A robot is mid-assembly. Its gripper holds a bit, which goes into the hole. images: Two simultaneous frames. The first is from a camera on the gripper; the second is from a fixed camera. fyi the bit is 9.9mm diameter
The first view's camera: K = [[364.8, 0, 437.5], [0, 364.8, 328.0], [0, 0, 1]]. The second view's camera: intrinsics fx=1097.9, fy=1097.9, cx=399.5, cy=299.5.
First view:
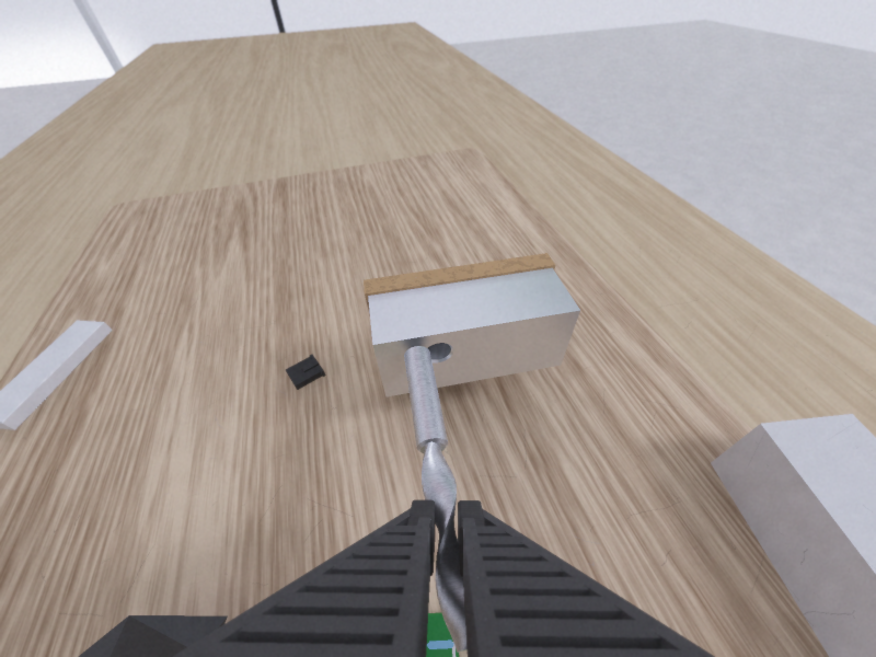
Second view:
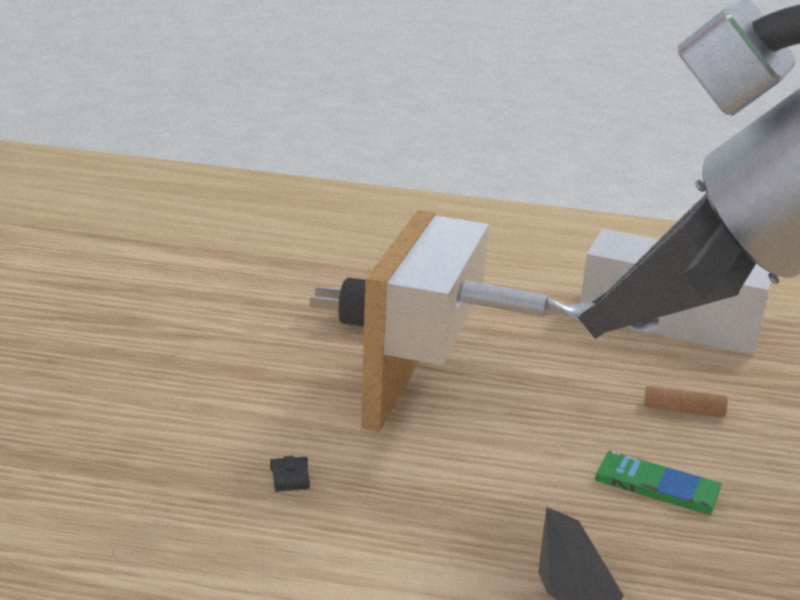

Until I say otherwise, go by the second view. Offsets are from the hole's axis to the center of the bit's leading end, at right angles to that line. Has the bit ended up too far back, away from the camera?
No

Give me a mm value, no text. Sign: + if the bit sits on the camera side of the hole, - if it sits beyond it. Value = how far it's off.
10.5

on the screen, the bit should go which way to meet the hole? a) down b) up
a

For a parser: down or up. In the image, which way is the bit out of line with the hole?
up

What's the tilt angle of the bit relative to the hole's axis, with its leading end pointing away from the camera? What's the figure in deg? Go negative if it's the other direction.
1
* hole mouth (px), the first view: (438, 353)
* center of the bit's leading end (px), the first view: (416, 352)
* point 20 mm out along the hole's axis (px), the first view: (449, 395)
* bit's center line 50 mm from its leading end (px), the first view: (439, 485)
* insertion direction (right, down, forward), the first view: [-0.19, -0.72, 0.67]
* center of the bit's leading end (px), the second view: (461, 291)
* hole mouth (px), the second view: (459, 293)
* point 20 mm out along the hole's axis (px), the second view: (502, 300)
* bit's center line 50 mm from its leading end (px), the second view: (573, 311)
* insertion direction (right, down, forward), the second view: [-0.96, -0.17, 0.23]
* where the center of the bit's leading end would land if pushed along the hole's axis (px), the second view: (456, 290)
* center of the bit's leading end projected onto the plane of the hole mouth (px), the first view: (415, 347)

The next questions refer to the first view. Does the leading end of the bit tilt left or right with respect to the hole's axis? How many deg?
right, 1°

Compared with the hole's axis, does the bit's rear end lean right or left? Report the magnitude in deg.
left, 1°
